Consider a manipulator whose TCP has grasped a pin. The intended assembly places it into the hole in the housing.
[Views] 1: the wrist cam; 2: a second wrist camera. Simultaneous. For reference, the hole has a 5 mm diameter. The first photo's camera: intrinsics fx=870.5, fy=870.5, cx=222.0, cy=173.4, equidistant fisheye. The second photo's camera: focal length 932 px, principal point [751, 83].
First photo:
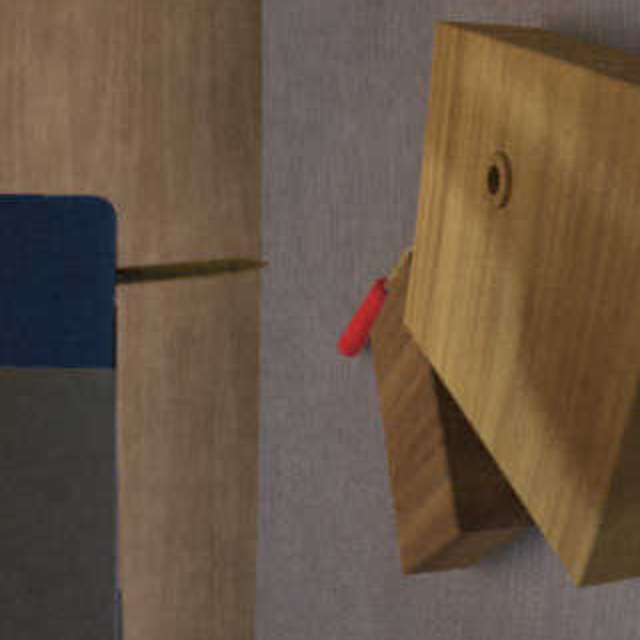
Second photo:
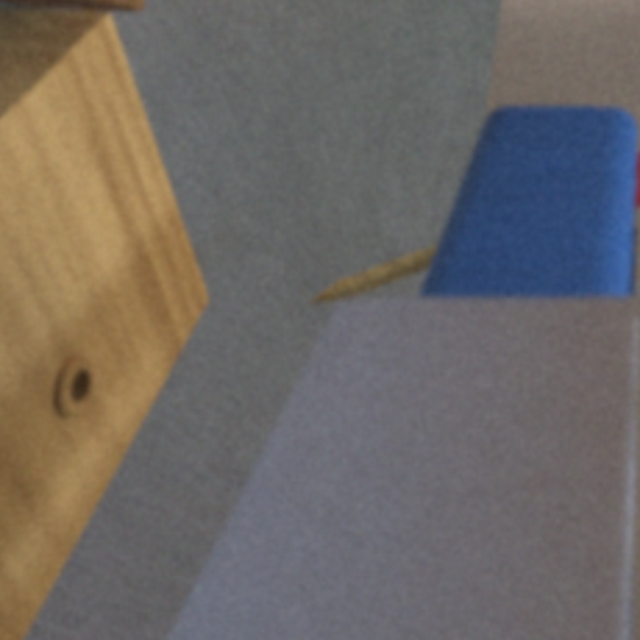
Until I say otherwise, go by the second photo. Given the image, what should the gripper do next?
Swing the pin's rear end 21° toward the bottom of the picture and 2° to the near side, pivoting on its tip. Shift the pin 12 mm toward the bottom of the picture and 10 mm to the far side. Then push it straight in.
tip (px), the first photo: [268, 263]
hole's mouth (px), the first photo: [493, 180]
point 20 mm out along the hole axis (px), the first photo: [375, 178]
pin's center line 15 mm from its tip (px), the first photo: [178, 271]
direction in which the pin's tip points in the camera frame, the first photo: [0.96, -0.11, -0.25]
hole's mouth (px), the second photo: [80, 386]
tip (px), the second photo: [311, 301]
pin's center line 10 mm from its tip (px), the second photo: [378, 276]
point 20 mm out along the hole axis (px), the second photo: [219, 384]
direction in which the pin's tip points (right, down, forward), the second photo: [-0.92, 0.33, -0.23]
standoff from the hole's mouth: 36 mm
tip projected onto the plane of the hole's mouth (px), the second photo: [56, 303]
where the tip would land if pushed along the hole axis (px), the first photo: [476, 262]

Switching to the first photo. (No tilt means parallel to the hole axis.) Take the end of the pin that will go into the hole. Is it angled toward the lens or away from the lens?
Toward the lens
